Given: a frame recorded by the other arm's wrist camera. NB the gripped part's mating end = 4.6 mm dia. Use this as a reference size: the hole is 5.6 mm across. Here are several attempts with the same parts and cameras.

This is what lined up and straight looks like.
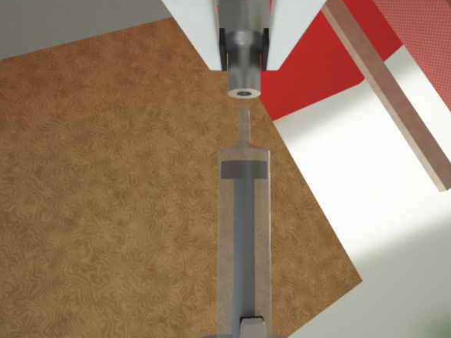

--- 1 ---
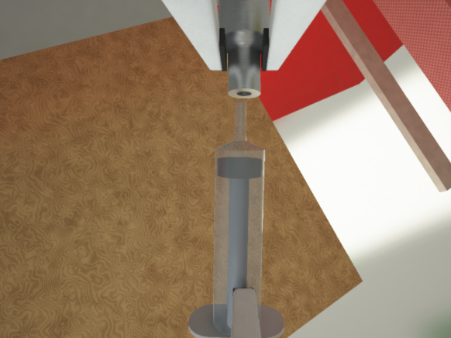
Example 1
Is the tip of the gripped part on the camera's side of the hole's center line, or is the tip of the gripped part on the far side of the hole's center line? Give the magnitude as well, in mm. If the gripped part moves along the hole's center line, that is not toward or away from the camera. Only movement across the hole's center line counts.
Camera's side, 0.2 mm
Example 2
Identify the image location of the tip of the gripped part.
[240, 102]
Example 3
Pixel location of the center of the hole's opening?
[244, 93]
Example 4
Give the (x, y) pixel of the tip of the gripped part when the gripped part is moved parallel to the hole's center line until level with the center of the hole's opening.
[240, 93]
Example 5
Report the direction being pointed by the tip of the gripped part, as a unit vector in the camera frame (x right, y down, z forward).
[0.02, -1.00, -0.08]

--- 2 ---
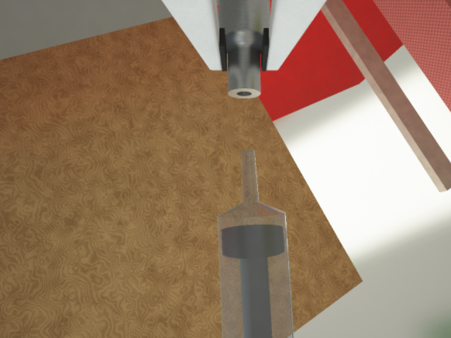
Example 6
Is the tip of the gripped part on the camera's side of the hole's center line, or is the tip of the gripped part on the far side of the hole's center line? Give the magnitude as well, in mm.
Camera's side, 24.9 mm
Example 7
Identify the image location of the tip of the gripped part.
[247, 151]
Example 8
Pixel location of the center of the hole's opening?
[244, 93]
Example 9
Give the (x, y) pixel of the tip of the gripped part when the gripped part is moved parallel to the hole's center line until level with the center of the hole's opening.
[247, 67]
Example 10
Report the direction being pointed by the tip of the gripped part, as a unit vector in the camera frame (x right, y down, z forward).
[-0.05, -0.99, 0.12]

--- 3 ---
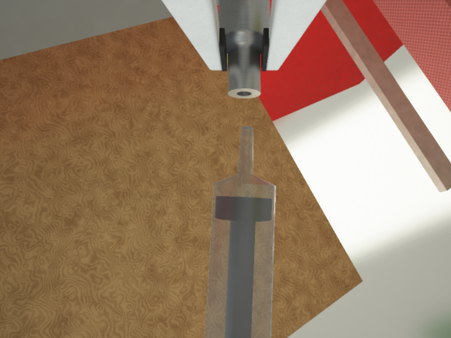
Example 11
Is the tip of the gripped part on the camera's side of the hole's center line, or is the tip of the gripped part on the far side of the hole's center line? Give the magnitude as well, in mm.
Camera's side, 18.0 mm
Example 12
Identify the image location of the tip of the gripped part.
[247, 127]
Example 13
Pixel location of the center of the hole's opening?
[244, 93]
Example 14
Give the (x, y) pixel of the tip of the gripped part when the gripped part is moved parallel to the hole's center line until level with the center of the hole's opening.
[247, 76]
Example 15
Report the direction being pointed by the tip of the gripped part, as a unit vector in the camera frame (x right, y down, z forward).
[0.04, -0.99, 0.12]

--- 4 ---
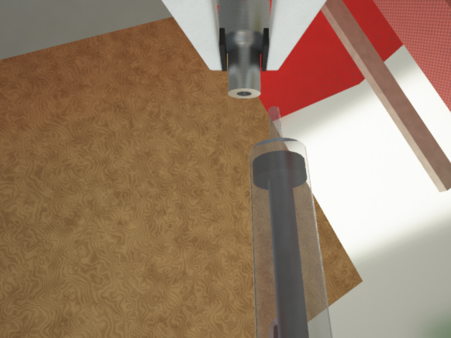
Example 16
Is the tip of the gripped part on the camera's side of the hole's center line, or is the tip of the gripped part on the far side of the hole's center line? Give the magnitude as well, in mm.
Camera's side, 4.4 mm
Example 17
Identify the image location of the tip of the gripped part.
[273, 109]
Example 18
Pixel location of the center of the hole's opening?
[244, 93]
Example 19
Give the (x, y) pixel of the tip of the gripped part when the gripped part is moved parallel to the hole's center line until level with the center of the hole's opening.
[273, 89]
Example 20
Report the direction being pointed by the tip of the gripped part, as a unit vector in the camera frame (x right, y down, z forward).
[-0.02, -0.88, 0.48]

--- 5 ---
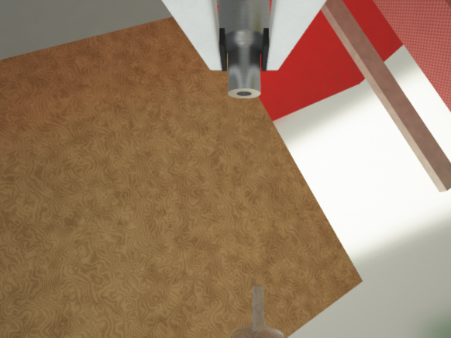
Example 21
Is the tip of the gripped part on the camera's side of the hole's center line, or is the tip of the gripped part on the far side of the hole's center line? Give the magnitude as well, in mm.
Far side, 0.9 mm
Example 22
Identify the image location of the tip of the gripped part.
[257, 285]
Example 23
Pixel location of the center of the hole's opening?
[244, 93]
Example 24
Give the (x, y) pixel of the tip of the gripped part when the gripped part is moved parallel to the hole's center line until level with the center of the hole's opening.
[256, 94]
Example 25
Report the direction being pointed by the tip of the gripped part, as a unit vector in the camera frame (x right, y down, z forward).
[0.00, -0.99, 0.11]

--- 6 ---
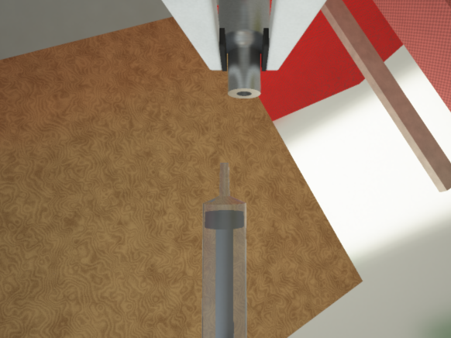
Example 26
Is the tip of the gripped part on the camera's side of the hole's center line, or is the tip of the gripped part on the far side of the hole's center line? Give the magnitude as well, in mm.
Far side, 22.3 mm
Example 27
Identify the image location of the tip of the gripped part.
[224, 162]
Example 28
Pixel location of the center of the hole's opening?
[244, 93]
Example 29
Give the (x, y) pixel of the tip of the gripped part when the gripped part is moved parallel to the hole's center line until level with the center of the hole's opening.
[224, 108]
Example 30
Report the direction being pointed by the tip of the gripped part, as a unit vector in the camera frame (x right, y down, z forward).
[-0.01, -1.00, 0.09]

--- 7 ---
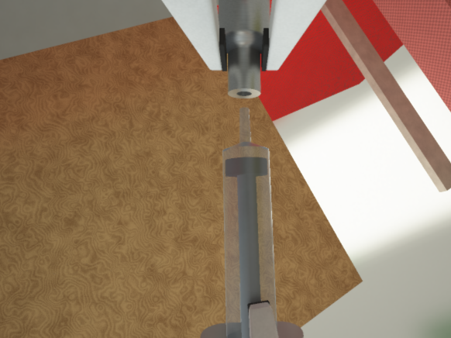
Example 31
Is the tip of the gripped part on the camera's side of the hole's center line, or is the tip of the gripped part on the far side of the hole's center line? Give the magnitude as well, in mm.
Far side, 11.1 mm
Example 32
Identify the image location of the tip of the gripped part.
[244, 108]
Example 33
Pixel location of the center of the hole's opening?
[244, 93]
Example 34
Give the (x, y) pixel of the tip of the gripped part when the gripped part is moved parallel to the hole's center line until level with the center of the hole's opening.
[244, 102]
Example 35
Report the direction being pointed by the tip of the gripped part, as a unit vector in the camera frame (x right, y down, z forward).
[-0.03, -0.99, 0.16]
